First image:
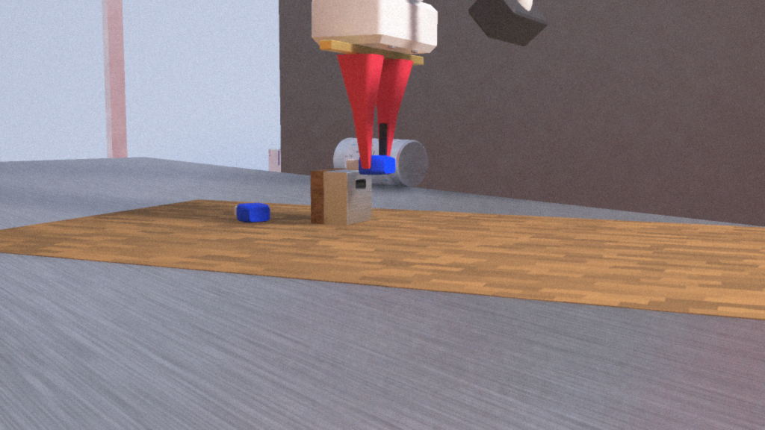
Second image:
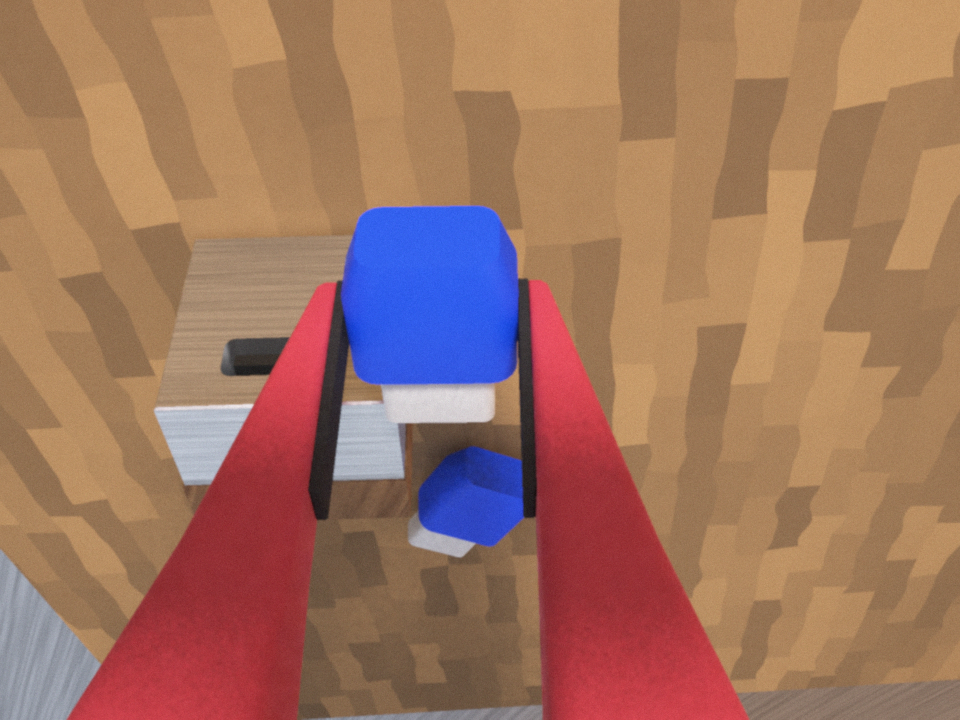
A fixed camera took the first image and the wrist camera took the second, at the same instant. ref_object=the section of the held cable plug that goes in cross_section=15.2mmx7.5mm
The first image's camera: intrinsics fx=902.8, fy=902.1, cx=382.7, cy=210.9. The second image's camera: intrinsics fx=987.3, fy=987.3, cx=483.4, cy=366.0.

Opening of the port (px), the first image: (360, 184)
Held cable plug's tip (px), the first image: (351, 164)
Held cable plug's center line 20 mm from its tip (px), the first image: (376, 165)
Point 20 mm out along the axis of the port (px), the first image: (384, 185)
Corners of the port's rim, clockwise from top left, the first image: (355, 179), (365, 178), (365, 189), (355, 190)
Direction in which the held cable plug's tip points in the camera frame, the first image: [-0.88, -0.05, 0.47]
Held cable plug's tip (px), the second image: (440, 402)
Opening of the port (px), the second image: (272, 355)
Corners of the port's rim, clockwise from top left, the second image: (225, 338), (323, 336), (319, 373), (218, 376)
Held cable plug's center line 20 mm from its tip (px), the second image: (432, 301)
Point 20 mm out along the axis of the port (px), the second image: (248, 262)
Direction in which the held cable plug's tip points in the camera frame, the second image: [0.02, 0.66, 0.75]
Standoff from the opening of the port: 7.8 mm
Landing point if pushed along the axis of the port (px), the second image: (442, 435)
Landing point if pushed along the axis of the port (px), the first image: (342, 164)
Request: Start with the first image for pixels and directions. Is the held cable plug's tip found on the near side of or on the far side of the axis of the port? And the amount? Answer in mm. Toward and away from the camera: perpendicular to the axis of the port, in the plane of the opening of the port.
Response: Near side, 28.0 mm
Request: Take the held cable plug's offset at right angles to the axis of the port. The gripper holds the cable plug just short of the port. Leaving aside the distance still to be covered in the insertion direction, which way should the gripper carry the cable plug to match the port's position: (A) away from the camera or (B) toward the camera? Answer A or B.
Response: A
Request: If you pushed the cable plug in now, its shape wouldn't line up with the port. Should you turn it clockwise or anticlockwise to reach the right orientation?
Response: Turn it anticlockwise.
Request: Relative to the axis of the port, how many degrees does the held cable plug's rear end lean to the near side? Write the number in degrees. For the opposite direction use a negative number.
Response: 0
